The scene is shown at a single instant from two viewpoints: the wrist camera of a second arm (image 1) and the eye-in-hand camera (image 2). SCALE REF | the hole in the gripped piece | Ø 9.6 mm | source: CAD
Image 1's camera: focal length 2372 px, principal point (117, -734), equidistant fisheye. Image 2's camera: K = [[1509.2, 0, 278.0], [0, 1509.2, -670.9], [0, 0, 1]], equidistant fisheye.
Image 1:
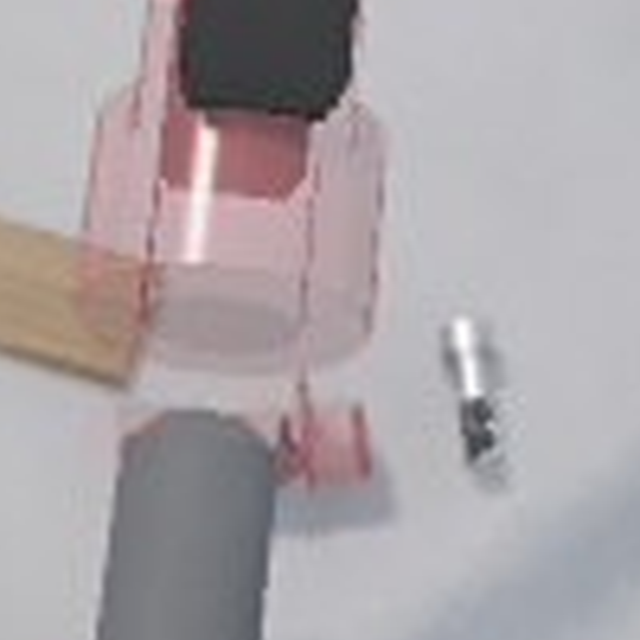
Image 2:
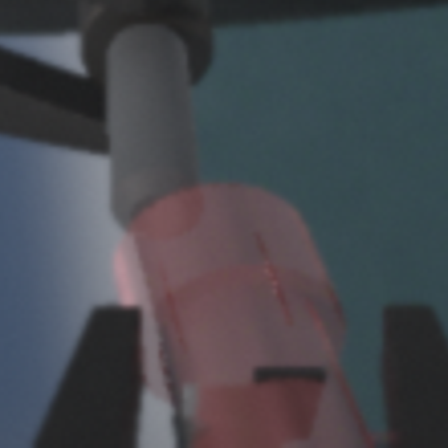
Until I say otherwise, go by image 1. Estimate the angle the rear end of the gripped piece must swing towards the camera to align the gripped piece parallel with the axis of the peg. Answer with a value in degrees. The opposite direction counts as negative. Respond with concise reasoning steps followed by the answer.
Leading end at (220, 326)
10 mm back along its center line: (237, 176)
If it were straight, that would be at (237, 169)
The difference has a component of 5.8 px further from the camera
At about 5.06 px/mm, that's 5.8 / 5.06 = 1.1 mm
Its rear end leans asin(1.1 / 10) = 6° that way, so its leading end points nearer to the camera
Answer: 6
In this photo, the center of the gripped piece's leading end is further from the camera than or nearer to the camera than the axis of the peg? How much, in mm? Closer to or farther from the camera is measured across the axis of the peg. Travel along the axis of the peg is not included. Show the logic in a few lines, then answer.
Image 1: leading end at (220, 326), peg at (204, 419)
Image 2: leading end at (212, 259), peg at (157, 215)
Let g be the gap along the axis, d the offset away from image 1's camera, and s the offset to the right in image 1
s ≈ 0.3 mm
In image 1 it looks 5.7 mm out along the axis: 0.98 g - 0.21 d = 5.7
In image 2 it looks 4.6 mm across the axis (right is positive): 1.0 d - 0.07 s = 4.6
Solving: g = 6.8 mm, d = 4.6 mm
Answer: further, 4.6 mm
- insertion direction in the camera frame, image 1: [-0.12, 0.76, -0.64]
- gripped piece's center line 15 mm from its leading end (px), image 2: (246, 359)
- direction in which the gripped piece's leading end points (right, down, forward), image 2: [-0.22, -0.03, 0.97]
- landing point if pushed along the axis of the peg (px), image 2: (207, 218)
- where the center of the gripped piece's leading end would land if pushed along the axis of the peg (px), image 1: (207, 435)
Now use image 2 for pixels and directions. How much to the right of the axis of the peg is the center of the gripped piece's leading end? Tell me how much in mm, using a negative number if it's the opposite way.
4.6
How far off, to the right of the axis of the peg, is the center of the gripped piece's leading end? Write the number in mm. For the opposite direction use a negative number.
4.6
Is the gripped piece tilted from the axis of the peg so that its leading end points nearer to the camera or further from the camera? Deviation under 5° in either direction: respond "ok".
ok
